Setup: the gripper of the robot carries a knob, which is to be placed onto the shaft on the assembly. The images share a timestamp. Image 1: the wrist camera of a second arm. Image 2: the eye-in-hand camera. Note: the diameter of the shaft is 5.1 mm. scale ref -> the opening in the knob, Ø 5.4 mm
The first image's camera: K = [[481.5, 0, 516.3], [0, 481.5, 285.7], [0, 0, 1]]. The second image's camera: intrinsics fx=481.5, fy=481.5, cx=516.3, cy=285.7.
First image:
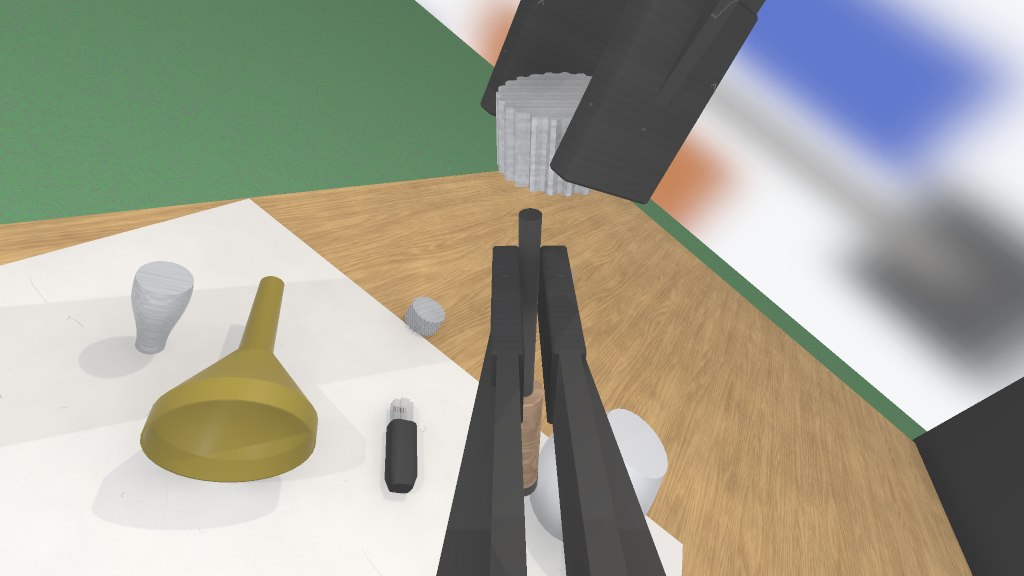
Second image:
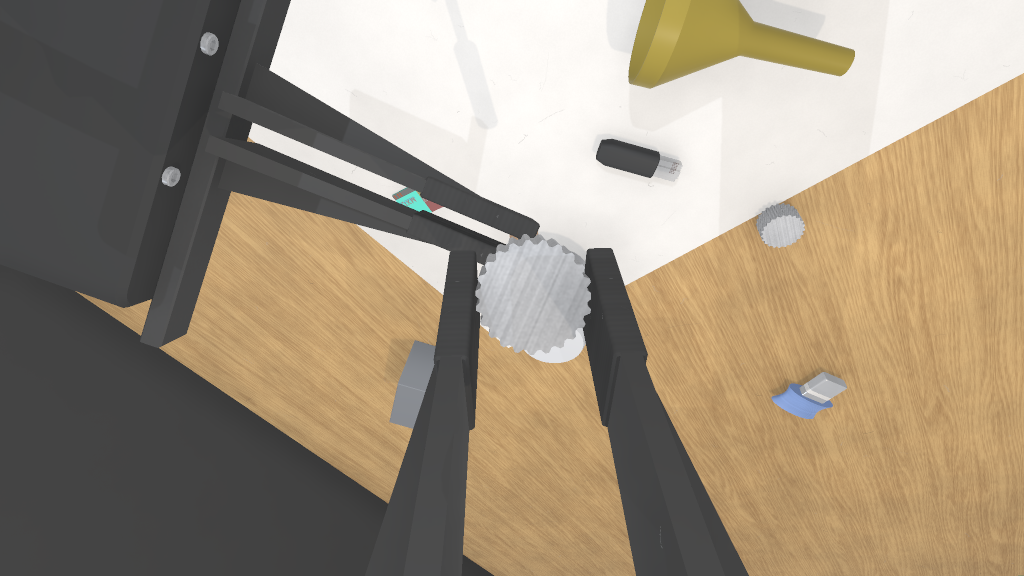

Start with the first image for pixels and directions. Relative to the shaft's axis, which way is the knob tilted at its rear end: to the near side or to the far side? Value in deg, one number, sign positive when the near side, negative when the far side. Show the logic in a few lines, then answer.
If it were straight, the knob would be seen about 64° from end-on
It's seen about 64° from end-on
Its rear end leans 64 - 64 = 0°
So: 0
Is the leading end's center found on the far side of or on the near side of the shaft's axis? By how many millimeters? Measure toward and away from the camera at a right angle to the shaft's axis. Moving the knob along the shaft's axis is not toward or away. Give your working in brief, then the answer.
Leading end at x=559, y=164, shaft at x=530, y=214
Gap along the axis ≈ 11.2 mm
Pushed straight on, it lands at x=556, y=211
Its miss has a component of 4.2 px to the far side
Scale that way ≈ 2.44 px/mm
Offset = 4.2 / 2.44 = 1.7 mm
So: Far side, 1.7 mm
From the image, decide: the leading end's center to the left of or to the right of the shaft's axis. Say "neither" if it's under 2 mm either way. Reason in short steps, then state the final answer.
Leading end at x=559, y=164, shaft at x=530, y=214
Gap along the axis ≈ 11.2 mm
Pushed straight on, it lands at x=556, y=211
Its miss has a component of 25.7 px right
Scale that way ≈ 4.56 px/mm
Offset = 25.7 / 4.56 = 5.6 mm
So: Right
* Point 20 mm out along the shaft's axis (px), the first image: x=533, y=124
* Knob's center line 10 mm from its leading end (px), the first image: x=563, y=116
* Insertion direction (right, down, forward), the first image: [-0.01, 0.76, 0.65]
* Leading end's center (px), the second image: x=530, y=286
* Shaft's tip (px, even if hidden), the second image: x=532, y=256
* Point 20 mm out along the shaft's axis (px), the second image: x=537, y=268
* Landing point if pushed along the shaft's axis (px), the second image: x=528, y=278
